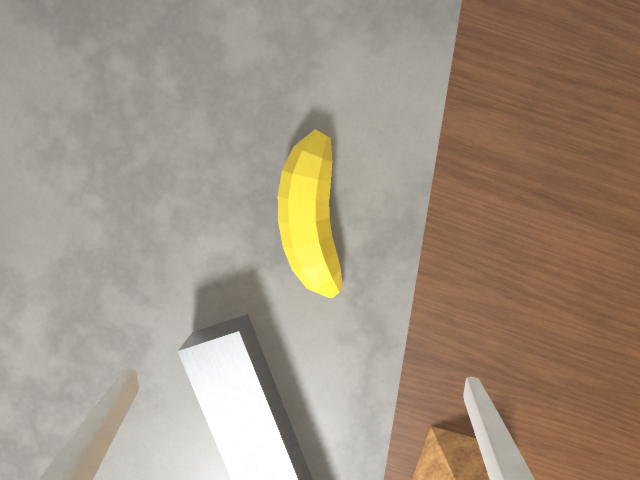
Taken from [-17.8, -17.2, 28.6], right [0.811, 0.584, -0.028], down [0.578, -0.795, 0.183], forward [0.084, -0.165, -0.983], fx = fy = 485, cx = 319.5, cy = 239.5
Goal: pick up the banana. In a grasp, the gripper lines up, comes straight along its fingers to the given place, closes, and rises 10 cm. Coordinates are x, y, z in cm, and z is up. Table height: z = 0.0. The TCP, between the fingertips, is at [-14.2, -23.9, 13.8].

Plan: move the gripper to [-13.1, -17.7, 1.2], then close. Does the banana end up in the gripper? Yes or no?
No

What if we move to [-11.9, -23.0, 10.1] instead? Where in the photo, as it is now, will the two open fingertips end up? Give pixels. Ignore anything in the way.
[233, 352] and [500, 358]

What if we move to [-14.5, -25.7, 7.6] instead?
[166, 341] and [400, 346]

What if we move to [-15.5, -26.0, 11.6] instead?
[103, 374] and [386, 381]

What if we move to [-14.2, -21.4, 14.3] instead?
[173, 325] and [520, 332]

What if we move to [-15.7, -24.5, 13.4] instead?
[96, 361] and [416, 368]

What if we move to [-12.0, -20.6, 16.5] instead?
[232, 378] and [639, 388]

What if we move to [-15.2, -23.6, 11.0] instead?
[149, 324] and [429, 330]
